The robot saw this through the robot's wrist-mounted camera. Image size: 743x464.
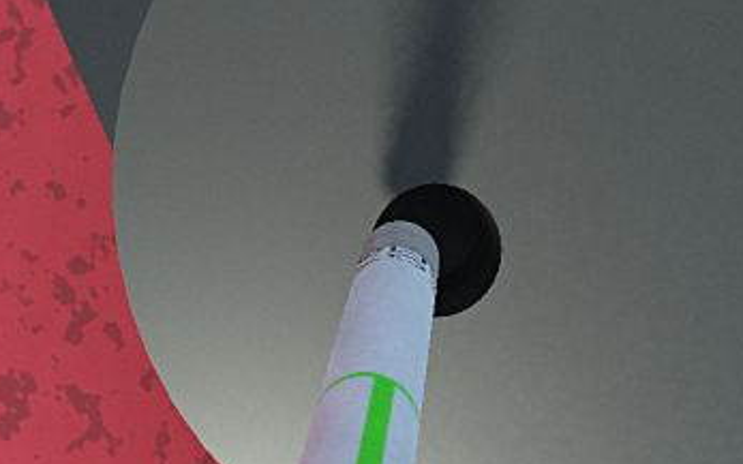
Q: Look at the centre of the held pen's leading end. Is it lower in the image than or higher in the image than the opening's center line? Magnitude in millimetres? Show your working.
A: Leading end at (400, 257), opening at (435, 251)
Gap along the axis ≈ 15.2 mm
Pushed straight in, it lands at (398, 246)
Its miss has a component of 4.6 px up in the image
Scale that way ≈ 10.35 px/mm
Offset = 4.6 / 10.35 = 0.4 mm
Answer: higher, 0.4 mm
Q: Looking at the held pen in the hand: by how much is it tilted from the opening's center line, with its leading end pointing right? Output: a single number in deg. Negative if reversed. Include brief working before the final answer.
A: Leading end at (400, 257)
50 mm back along its center line: (364, 430)
If it were straight, that would be at (412, 314)
The difference has a component of 47.5 px left
At about 15.41 px/mm, that's 47.5 / 15.41 = 3.1 mm
Its rear end leans asin(3.1 / 50) = 4° that way, so its leading end points right
Answer: 4
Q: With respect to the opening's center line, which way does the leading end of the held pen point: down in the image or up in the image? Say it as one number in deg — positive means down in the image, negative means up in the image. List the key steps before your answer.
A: Leading end at (400, 257)
50 mm back along its center line: (364, 430)
If it were straight, that would be at (412, 314)
The difference has a component of 116.7 px down in the image
At about 15.41 px/mm, that's 116.7 / 15.41 = 7.6 mm
Its rear end leans asin(7.6 / 50) = 9° that way, so its leading end points up in the image
Answer: -9
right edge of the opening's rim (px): (501, 250)
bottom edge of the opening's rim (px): (435, 317)
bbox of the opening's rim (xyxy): [369, 183, 501, 317]
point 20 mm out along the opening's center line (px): (443, 266)
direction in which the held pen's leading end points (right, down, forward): [0.04, -0.41, 0.91]
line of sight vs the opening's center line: 4°
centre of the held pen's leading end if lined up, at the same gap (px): (441, 262)
